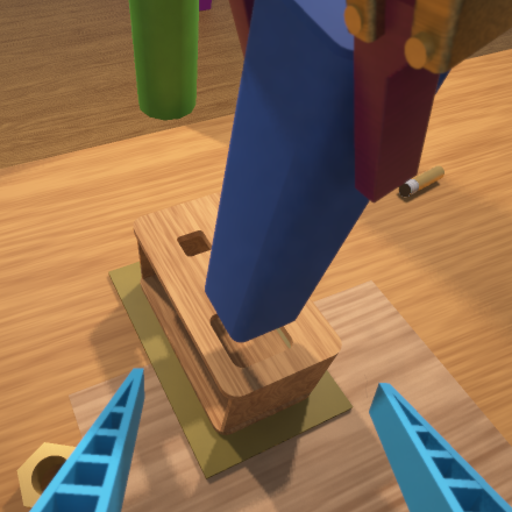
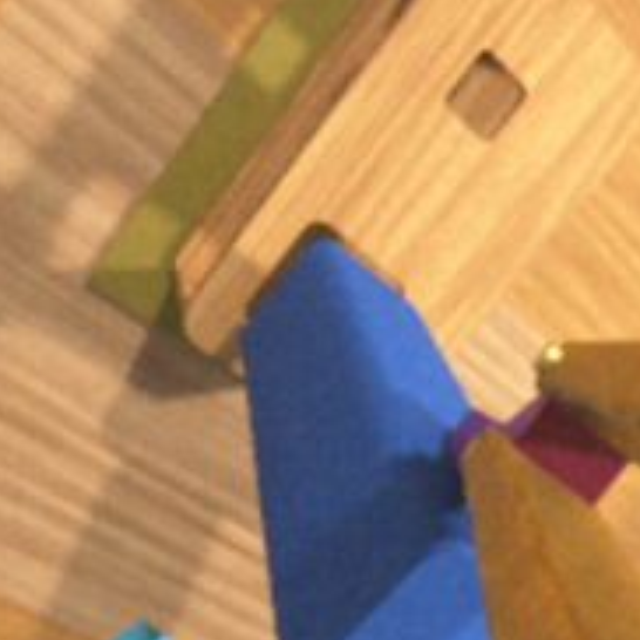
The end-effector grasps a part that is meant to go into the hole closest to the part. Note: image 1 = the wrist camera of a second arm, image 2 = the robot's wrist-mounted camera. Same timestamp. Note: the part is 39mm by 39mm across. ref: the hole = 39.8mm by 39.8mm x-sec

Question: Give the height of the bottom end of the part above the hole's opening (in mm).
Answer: 33.7 mm
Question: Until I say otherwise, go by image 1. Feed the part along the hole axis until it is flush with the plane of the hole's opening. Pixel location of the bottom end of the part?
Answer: x=241, y=335
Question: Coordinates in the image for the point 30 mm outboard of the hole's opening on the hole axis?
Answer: x=259, y=301
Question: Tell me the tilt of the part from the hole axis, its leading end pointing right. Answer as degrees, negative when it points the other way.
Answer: -3.7
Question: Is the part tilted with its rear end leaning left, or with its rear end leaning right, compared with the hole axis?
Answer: right
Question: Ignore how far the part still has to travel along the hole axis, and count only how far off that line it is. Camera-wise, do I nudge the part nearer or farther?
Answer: farther
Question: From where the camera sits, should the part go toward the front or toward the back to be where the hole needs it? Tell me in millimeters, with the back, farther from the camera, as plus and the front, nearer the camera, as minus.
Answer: +4.5 mm
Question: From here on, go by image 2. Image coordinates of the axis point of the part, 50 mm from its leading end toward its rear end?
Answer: x=358, y=410
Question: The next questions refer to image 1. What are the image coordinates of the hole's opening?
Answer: x=250, y=331
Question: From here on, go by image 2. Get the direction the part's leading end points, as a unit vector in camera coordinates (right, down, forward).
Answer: [-0.22, -0.54, 0.81]
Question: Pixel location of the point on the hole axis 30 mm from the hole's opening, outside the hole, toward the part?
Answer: x=345, y=334
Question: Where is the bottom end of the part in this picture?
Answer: x=330, y=327
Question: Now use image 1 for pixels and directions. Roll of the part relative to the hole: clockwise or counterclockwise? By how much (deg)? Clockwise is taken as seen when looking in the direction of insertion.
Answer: counterclockwise, 0.5 degrees
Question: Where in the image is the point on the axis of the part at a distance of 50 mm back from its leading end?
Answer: x=273, y=241
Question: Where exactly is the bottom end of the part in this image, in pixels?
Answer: x=250, y=302
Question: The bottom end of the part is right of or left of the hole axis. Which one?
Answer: left
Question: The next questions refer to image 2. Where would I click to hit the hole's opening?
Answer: x=325, y=303
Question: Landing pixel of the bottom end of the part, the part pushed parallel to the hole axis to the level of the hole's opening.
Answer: x=309, y=293
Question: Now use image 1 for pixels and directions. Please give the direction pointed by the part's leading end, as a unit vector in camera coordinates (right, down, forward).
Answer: [-0.05, 0.43, 0.90]
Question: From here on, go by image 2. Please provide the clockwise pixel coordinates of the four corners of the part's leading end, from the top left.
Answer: x=319, y=235, x=420, y=314, x=339, y=408, x=236, y=339
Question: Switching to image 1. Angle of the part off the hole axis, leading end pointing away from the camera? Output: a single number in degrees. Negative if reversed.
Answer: 4.2
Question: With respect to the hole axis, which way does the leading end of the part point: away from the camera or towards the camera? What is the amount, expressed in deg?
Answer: away, 4.2 degrees
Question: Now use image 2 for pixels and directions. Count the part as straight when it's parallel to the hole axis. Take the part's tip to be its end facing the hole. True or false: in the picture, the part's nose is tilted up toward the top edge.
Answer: True
